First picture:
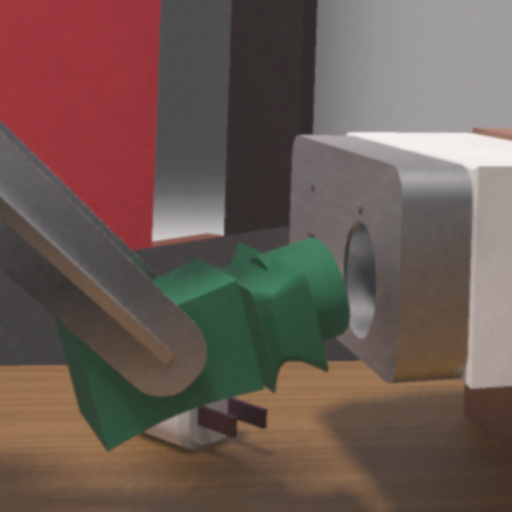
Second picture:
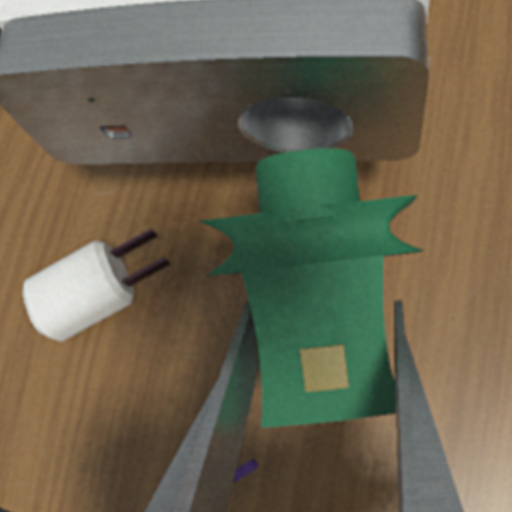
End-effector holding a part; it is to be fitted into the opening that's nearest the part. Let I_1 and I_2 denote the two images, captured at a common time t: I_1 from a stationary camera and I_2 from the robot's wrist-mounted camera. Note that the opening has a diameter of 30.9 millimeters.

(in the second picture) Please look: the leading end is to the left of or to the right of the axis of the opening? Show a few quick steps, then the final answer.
Leading end at (304, 159), opening at (295, 127)
Gap along the axis ≈ 9.6 mm
Pushed straight in, it lands at (306, 128)
Its miss has a component of 10.9 px to the right
Scale that way ≈ 3.51 px/mm
Offset = 10.9 / 3.51 = 3.1 mm
Answer: right

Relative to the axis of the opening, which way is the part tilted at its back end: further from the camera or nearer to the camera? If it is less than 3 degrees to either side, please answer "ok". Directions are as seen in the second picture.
further

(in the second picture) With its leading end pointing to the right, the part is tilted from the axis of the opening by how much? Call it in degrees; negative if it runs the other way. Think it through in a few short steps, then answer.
Leading end at (304, 159)
50 mm back along its center line: (325, 339)
If it were straight, that would be at (297, 339)
The difference has a component of 30.0 px to the right
At about 3.8 px/mm, that's 30.0 / 3.8 = 7.9 mm
Its back end leans asin(7.9 / 50) = 9° that way, so its leading end points to the left
Answer: -9
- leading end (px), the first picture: (328, 284)
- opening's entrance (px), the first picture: (358, 278)
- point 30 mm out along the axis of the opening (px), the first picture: (253, 282)
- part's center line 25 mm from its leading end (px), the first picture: (244, 315)
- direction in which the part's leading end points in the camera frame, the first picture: [0.86, -0.24, 0.45]
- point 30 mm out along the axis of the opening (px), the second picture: (289, 227)
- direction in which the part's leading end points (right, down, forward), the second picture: [-0.12, -0.99, 0.09]
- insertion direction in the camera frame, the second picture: [0.00, -0.93, 0.36]
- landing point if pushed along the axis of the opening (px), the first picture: (361, 283)

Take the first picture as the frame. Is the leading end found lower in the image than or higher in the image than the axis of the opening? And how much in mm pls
1.3 mm lower
